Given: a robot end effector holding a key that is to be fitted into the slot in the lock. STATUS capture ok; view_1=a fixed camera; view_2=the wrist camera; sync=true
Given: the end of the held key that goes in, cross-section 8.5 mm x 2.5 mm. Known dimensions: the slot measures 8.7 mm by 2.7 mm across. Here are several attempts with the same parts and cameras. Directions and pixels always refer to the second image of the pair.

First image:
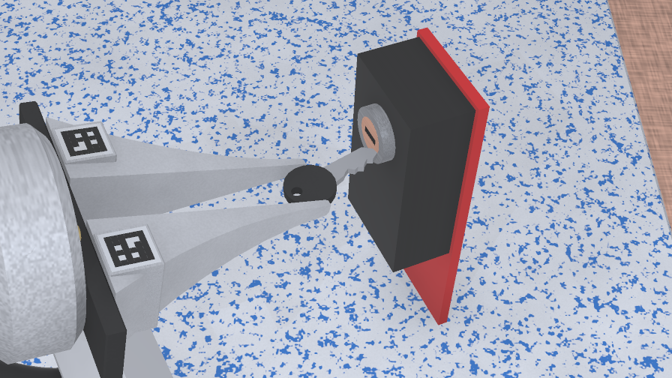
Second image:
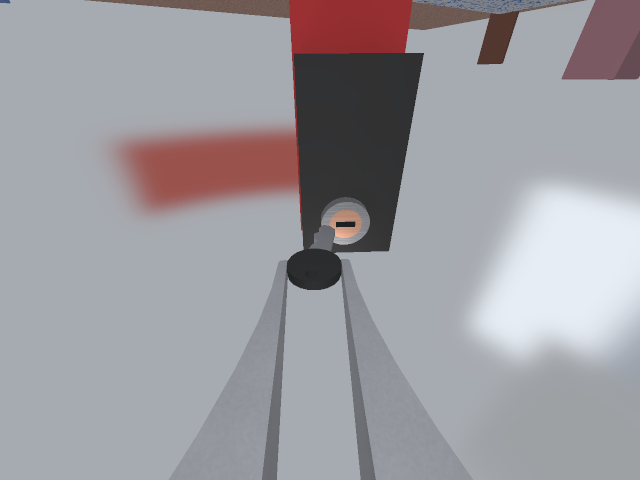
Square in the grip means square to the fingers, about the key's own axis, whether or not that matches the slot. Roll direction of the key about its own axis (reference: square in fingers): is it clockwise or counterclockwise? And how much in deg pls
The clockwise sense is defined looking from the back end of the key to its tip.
0 deg
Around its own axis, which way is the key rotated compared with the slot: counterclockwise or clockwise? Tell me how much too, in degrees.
0 deg
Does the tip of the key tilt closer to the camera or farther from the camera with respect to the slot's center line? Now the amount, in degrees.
4 deg farther
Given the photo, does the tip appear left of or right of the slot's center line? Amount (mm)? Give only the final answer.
9 mm left
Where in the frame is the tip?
[326, 227]
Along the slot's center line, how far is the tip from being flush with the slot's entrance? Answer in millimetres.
2 mm

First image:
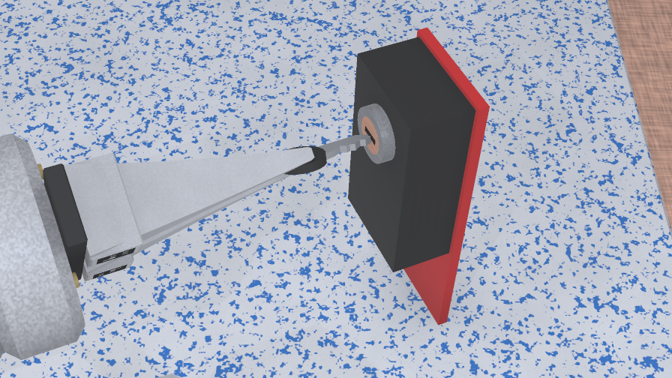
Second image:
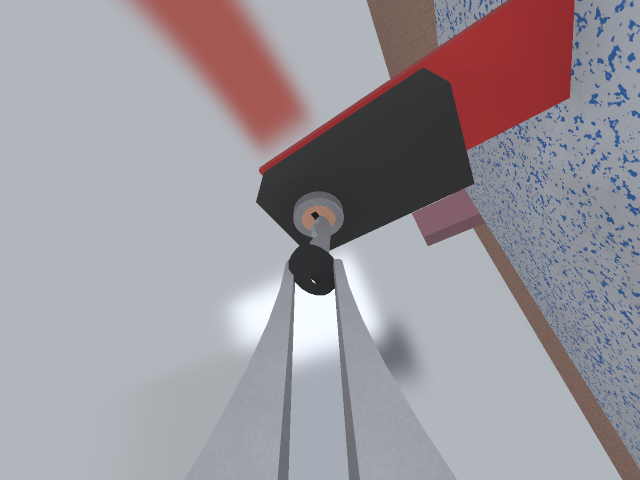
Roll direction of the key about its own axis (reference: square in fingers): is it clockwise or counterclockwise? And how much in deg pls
31 deg clockwise
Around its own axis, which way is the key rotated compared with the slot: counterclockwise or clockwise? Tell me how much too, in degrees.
27 deg counterclockwise
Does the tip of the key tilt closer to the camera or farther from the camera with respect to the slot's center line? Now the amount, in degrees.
2 deg farther
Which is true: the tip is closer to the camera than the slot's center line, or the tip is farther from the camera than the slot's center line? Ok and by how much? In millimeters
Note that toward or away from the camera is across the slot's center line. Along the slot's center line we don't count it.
1 mm closer
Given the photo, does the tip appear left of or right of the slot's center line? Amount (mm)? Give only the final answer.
1 mm right
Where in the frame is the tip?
[321, 218]
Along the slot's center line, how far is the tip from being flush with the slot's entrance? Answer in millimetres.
0 mm

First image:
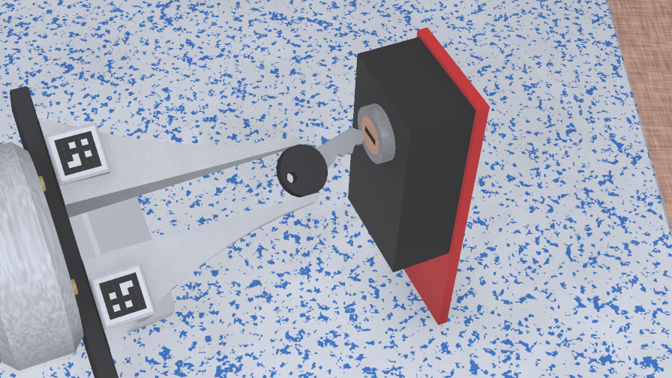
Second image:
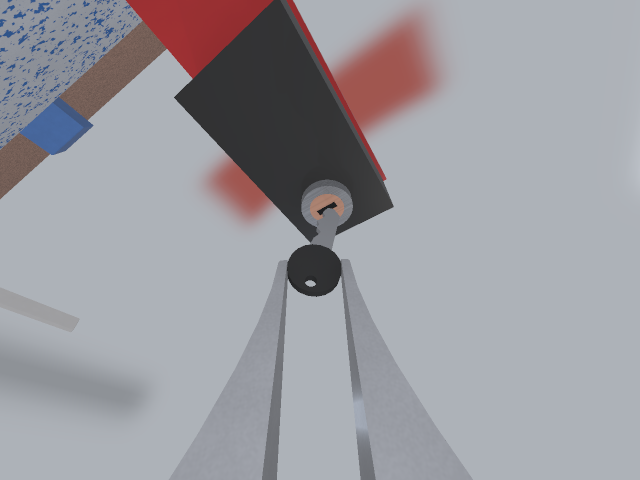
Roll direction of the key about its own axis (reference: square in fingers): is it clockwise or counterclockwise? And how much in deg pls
6 deg clockwise
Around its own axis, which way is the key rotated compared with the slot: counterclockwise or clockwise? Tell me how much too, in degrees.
40 deg clockwise
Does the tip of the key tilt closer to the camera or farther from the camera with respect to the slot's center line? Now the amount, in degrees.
9 deg closer
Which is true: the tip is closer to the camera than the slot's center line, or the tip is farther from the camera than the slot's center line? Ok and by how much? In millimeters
1 mm closer
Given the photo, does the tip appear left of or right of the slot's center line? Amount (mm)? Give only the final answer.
1 mm right
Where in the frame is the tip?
[330, 210]
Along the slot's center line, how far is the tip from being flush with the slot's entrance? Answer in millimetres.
3 mm
